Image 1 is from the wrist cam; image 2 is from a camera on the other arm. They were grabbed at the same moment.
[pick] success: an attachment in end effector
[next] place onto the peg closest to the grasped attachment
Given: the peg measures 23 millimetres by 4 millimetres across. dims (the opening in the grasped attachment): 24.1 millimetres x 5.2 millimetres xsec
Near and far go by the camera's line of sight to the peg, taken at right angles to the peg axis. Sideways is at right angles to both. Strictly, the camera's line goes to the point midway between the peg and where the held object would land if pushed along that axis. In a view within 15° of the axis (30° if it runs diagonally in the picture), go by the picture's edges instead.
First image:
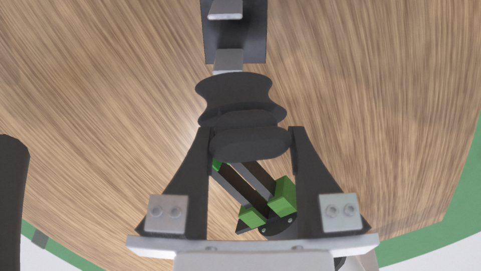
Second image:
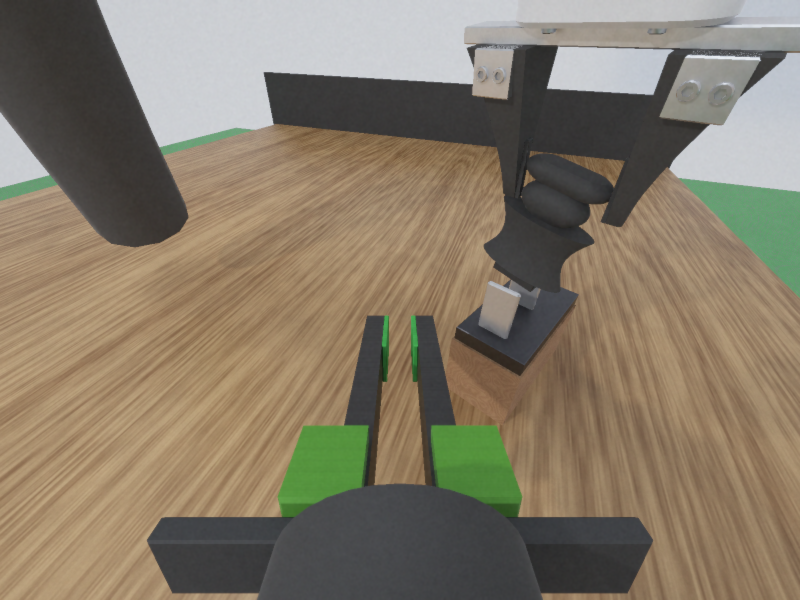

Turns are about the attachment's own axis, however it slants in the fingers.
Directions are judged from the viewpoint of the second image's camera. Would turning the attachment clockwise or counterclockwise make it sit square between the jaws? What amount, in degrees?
Counterclockwise, 3°
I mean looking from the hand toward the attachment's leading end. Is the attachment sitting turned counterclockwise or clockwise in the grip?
Clockwise
